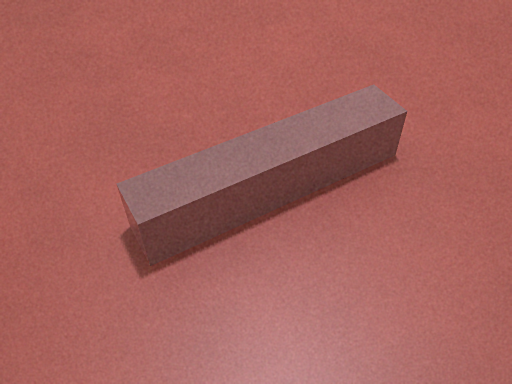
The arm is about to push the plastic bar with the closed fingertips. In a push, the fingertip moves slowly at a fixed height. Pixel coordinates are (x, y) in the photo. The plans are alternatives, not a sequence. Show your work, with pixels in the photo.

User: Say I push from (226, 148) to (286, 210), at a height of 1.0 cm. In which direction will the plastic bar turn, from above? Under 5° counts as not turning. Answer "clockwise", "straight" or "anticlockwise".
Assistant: Center of mass: (271, 167)
Looking along the push, its line passes 0.8 cm right of the center of mass.
Pushing on the right turns it counterclockwise.
Answer: anticlockwise

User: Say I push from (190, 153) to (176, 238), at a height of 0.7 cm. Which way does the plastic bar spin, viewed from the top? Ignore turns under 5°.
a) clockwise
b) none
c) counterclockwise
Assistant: Center of mass: (271, 167)
Looking along the push, its line passes 4.4 cm right of the center of mass.
Pushing on the right turns it counterclockwise.
Answer: c

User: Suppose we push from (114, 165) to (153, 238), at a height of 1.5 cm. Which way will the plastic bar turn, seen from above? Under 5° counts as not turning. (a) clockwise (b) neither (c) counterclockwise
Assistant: Center of mass: (271, 167)
Looking along the push, its line passes 6.8 cm right of the center of mass.
Pushing on the right turns it counterclockwise.
Answer: c

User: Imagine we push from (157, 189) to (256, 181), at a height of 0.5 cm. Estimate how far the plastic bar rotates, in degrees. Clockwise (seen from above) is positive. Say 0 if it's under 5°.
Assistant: Center of mass: (271, 167)
Looking along the push, its line passes 0.1 cm left of the center of mass.
The fingertip meets that side 66° from head-on, so it slides along it, and the force ends up right of the center of mass.
That turns it counterclockwise.
Answer: -12
